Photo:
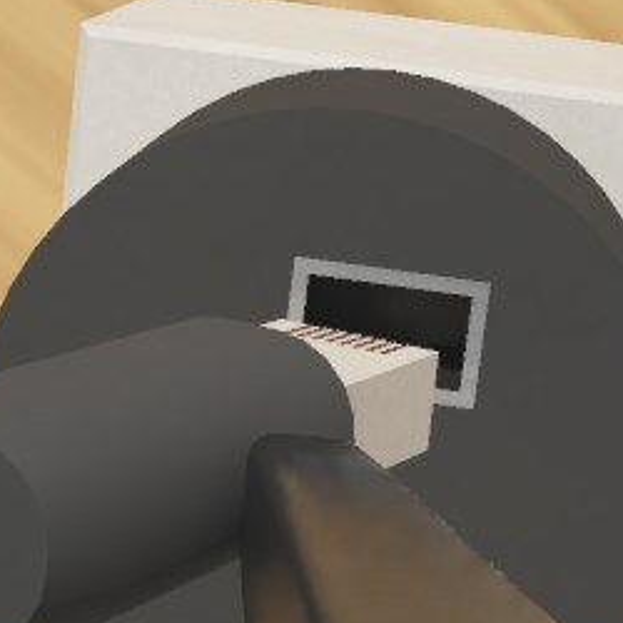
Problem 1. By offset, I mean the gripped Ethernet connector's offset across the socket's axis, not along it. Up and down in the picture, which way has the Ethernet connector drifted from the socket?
Up
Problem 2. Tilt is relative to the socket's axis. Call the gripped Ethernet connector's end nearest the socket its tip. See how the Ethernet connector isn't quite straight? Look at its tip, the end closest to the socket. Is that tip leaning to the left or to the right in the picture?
Right
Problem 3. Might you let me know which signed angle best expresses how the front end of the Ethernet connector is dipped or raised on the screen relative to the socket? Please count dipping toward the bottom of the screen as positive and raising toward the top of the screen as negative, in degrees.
+2°
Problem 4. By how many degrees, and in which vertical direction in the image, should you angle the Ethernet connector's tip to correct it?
2° up
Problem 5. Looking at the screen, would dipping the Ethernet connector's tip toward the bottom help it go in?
No
